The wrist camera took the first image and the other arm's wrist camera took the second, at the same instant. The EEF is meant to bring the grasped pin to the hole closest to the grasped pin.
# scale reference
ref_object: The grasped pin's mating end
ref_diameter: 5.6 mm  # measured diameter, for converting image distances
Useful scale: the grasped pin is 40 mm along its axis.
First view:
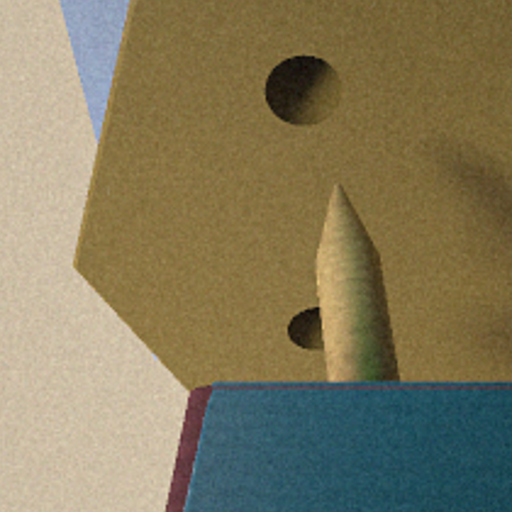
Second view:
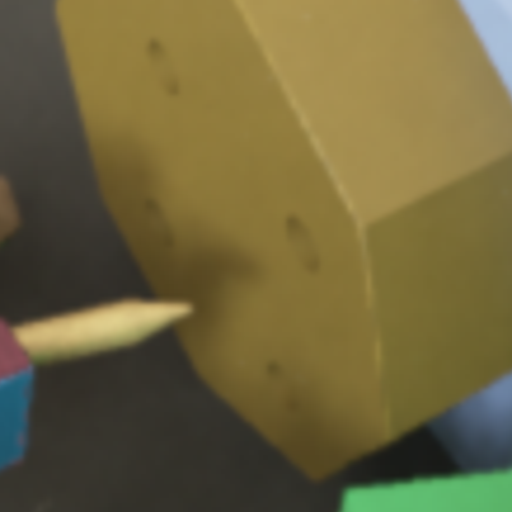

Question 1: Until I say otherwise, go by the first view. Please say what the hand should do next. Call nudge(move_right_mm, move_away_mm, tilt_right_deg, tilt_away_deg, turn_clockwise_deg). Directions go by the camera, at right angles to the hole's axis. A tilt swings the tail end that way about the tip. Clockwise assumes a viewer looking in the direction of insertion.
nudge(-1.9, -0.2, 1, -15, 0)
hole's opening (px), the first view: (303, 91)
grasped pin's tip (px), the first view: (337, 186)
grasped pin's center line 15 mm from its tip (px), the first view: (356, 327)
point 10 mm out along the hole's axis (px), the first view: (310, 142)
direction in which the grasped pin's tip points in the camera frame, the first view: [-0.12, -0.85, 0.51]
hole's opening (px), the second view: (302, 244)
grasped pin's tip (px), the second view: (190, 307)
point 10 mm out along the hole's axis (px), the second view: (240, 274)
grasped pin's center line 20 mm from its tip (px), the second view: (45, 342)
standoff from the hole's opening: 17.9 mm
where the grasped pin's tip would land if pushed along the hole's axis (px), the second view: (301, 252)
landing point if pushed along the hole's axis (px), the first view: (321, 90)

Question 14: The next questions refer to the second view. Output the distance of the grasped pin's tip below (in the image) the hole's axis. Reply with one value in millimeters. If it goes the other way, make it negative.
1.0
